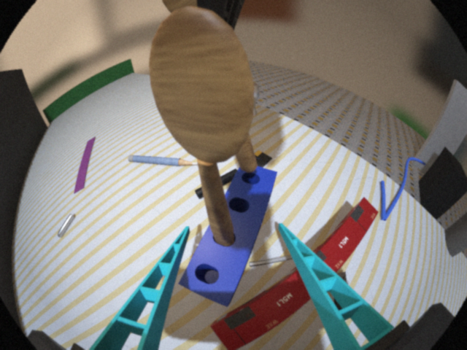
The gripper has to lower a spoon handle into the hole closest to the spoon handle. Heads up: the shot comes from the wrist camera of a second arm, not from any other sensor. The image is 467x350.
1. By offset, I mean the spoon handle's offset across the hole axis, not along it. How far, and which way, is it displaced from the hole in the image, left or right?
1.3 mm left

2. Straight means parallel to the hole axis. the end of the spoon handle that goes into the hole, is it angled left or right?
right

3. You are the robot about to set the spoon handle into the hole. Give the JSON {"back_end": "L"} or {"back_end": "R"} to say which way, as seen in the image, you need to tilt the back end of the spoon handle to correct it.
{"back_end": "R"}

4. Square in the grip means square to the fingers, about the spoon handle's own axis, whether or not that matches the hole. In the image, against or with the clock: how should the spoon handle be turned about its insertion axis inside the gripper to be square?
against the clock
